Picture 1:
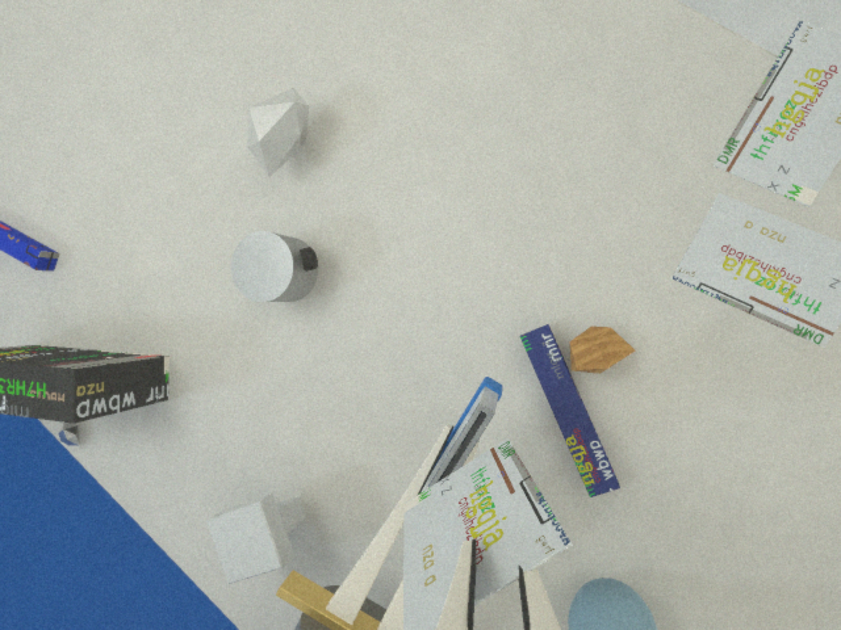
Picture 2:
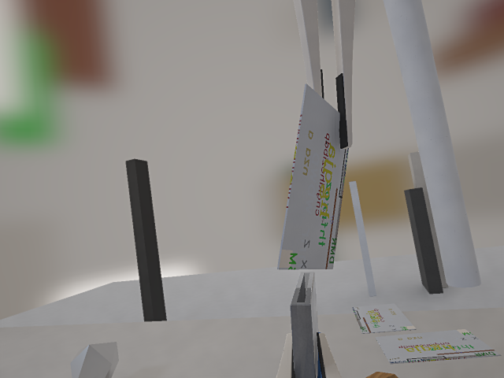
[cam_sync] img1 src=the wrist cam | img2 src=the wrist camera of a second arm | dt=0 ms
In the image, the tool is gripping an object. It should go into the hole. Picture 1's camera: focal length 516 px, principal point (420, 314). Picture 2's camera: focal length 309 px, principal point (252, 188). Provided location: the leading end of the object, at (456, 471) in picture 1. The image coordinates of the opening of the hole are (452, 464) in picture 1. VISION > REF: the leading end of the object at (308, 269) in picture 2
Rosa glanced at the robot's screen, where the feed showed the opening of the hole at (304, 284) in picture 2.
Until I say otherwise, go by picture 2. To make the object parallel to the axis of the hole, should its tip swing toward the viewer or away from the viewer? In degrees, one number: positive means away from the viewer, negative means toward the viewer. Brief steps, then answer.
If it were straight, the object would be seen about 79° from end-on
It's seen about 84° from end-on
Its tail end leans 84 - 79 = 5° away from the viewer, so its tip points toward the viewer
=> 5
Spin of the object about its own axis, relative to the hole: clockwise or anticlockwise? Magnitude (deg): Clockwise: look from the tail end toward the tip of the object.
clockwise, 27 degrees
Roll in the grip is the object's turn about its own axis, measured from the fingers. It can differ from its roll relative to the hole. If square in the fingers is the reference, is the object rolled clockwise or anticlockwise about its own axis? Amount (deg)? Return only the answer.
anticlockwise, 30 degrees
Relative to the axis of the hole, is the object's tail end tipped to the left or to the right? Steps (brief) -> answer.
Tip at (308, 269)
50 mm back along its center line: (322, 172)
If it were straight, that would be at (302, 170)
The difference has a component of 20.3 px to the right
At about 1.98 px/mm, that's 20.3 / 1.98 = 10.3 mm
Its tail end leans asin(10.3 / 50) = 12° that way, so its tip points to the left
=> right
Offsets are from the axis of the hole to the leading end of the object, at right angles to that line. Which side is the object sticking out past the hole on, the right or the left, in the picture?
right
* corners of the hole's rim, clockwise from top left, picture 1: (481, 410), (487, 414), (425, 515), (419, 511)
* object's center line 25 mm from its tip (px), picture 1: (462, 496)
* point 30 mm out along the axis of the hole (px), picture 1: (442, 491)
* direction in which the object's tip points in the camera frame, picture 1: [-0.03, -0.09, 1.00]
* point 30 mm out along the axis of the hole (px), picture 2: (300, 224)
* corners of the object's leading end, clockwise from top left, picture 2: (278, 269), (330, 268), (331, 269), (280, 269)
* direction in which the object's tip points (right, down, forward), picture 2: [-0.16, 0.98, -0.11]
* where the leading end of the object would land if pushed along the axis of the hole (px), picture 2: (309, 284)
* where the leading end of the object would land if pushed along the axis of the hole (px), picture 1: (458, 465)
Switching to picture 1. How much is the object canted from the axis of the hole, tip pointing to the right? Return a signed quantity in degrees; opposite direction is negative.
-12
